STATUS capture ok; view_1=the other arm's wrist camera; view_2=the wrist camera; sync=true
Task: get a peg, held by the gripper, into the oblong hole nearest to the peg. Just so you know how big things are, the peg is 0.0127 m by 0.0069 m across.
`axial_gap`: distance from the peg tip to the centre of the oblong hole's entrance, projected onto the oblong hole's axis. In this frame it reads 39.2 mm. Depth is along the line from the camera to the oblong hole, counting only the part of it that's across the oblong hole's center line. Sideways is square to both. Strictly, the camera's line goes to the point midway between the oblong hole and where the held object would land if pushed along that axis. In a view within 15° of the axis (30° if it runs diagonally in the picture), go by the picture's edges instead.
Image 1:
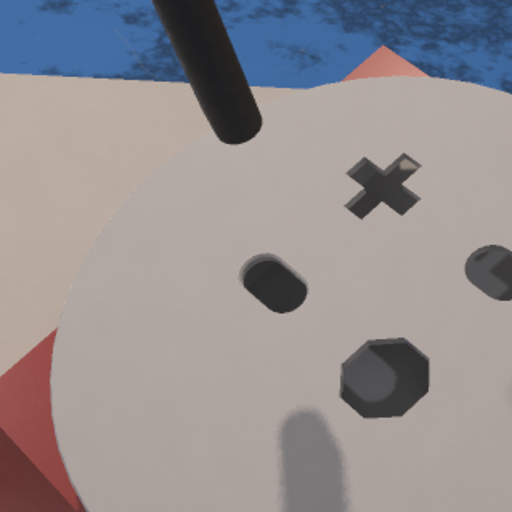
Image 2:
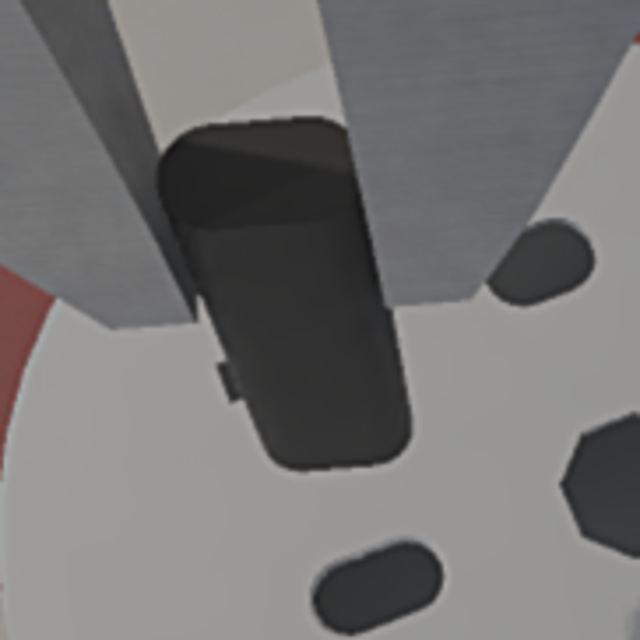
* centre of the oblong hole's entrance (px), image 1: [273, 283]
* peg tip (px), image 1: [231, 112]
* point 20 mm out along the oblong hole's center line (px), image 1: [239, 212]
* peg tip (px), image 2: [337, 429]
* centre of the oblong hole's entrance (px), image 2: [378, 586]
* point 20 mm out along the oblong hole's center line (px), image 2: [367, 540]
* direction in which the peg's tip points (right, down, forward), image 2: [0.02, 0.30, 0.95]
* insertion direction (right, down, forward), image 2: [0.01, 0.30, 0.95]
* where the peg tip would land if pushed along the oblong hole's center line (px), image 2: [364, 536]
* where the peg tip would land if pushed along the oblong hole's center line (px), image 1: [298, 264]

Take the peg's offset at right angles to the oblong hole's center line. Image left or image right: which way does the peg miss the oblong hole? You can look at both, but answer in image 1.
Image right

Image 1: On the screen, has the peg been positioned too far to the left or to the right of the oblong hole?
It has been positioned too far to the right.

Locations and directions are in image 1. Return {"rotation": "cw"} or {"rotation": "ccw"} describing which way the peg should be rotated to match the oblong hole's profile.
{"rotation": "ccw"}

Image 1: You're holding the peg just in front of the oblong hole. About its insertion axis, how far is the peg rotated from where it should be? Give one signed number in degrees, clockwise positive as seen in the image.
+17°

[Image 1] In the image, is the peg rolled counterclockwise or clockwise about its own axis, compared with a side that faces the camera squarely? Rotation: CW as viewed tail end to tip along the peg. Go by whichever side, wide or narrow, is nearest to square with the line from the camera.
counterclockwise

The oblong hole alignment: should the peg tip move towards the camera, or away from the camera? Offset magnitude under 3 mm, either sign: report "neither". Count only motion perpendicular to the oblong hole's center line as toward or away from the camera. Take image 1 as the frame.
neither

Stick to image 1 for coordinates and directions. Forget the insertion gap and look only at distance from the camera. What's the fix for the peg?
Move it toward the camera.

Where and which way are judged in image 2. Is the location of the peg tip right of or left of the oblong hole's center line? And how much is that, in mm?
left, 1 mm
